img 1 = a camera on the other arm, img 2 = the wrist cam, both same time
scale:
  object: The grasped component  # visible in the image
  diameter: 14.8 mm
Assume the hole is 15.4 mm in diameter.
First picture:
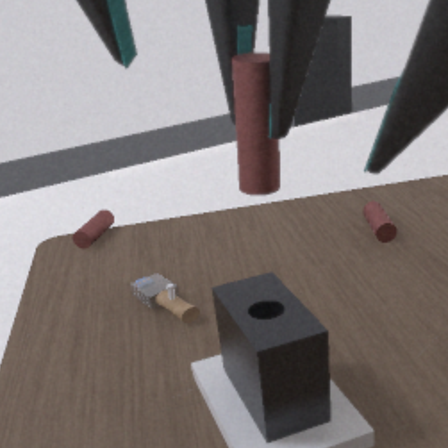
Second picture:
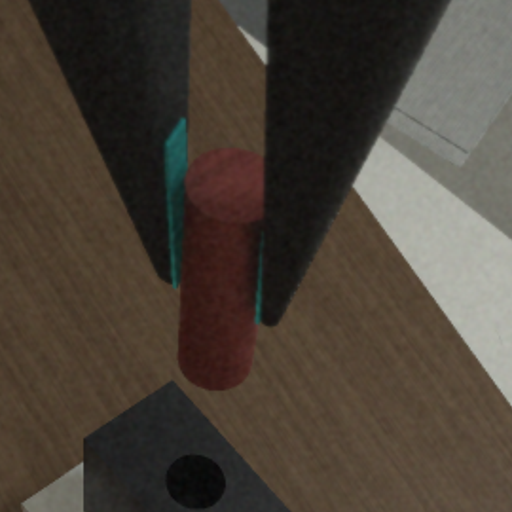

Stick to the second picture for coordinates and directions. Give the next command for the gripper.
Swing the grasped component's tail end 5° right, pivoting on its lower end. Move the grasped component 2.8 mm right and 0.8 mm toward the camera. Then push it straight in.
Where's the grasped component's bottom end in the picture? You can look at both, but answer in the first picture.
(259,187)
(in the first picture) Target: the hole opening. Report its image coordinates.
(266,309)
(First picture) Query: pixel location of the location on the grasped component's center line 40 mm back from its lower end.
(255,69)
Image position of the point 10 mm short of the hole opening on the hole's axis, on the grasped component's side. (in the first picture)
(264,288)
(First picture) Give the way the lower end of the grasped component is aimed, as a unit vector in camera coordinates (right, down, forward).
[0.03, 0.82, 0.57]
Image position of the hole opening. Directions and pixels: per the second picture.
(195,481)
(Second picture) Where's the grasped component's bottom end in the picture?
(215,358)
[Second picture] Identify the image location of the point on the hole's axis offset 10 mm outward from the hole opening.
(200,463)
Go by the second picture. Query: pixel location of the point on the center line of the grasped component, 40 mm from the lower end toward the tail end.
(231,203)
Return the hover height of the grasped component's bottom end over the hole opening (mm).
52.7 mm
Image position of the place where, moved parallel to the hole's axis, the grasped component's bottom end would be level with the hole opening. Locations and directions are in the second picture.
(185,476)
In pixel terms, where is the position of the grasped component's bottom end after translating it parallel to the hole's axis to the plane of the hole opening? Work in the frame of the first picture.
(271,312)
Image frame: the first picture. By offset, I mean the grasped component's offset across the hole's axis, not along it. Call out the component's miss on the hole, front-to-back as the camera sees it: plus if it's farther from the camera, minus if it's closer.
-2.2 mm
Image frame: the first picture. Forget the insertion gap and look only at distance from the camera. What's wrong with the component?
Too close to the camera.
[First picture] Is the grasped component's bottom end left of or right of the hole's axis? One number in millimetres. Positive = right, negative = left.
1.8
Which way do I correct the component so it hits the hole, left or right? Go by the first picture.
left
